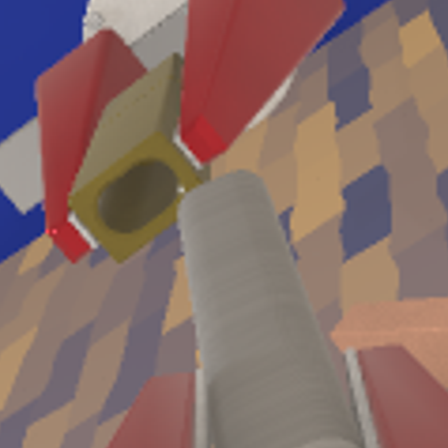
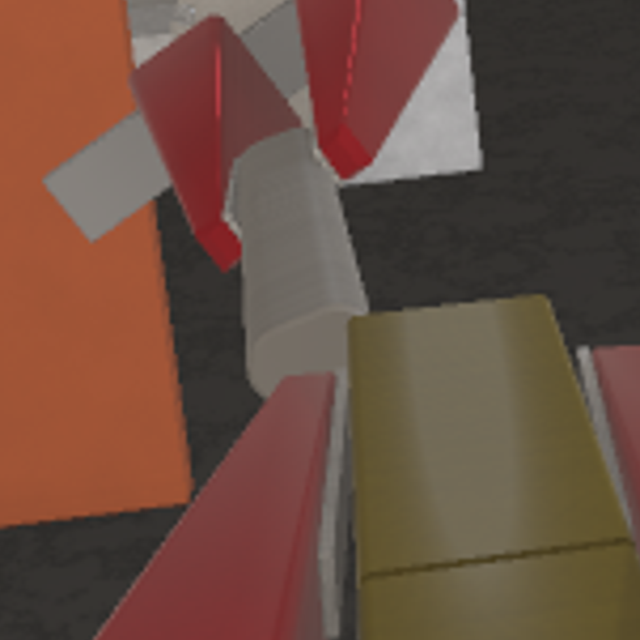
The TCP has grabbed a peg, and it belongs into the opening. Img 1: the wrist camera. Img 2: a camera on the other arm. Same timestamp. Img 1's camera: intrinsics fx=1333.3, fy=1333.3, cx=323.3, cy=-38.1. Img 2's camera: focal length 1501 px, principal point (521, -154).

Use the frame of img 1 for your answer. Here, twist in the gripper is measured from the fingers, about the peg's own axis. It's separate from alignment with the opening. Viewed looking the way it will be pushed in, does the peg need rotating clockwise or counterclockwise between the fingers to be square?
clockwise
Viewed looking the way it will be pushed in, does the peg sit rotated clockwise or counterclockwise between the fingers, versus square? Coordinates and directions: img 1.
counterclockwise
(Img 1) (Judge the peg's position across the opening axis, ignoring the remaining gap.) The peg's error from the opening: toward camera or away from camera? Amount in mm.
Toward camera, 7 mm.
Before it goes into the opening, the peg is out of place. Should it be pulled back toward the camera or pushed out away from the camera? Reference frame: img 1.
Pushed out
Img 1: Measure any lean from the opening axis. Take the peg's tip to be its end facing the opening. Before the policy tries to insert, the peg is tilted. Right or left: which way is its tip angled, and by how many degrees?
Left, 5.7 degrees
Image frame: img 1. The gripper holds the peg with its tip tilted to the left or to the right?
The tip is tilted to the left.
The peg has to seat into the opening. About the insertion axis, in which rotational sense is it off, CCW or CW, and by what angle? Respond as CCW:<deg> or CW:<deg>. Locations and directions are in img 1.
CW:15.5
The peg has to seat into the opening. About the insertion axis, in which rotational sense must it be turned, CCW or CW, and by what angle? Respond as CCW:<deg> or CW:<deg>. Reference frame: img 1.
CCW:15.5
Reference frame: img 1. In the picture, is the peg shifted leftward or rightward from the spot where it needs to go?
It's shifted rightward.
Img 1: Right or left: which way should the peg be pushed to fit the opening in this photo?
It should be pushed to the left.
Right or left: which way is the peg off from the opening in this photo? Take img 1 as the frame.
It's off to the right.
